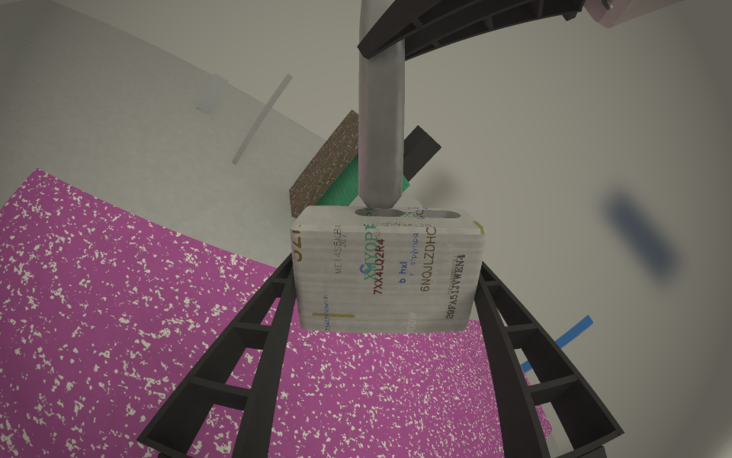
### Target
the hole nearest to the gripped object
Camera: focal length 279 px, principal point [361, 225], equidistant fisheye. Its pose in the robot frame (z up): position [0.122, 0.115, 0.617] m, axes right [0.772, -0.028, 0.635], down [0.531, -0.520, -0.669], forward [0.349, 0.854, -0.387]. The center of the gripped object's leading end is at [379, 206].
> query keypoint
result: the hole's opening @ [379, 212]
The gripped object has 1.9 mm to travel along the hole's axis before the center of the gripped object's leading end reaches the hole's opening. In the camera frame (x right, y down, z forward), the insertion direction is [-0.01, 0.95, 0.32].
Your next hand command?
It's lined up and straight, so guide it straight in.
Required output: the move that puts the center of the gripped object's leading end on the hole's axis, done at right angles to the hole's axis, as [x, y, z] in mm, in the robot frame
[0.0, 0.1, 0.0]
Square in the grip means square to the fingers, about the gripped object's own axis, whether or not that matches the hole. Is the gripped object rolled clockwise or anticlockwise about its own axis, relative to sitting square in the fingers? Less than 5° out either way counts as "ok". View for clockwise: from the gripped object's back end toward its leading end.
Anticlockwise
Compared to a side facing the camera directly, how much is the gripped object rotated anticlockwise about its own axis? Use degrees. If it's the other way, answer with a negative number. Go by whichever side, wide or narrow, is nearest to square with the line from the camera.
2
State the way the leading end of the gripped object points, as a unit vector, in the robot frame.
[0.61, -0.21, -0.76]
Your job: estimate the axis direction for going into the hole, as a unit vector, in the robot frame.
[0.61, -0.22, -0.77]
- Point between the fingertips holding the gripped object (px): [373, 58]
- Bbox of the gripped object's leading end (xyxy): [366, 205, 392, 208]
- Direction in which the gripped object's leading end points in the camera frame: [-0.01, 0.94, 0.33]
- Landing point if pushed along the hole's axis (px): [379, 212]
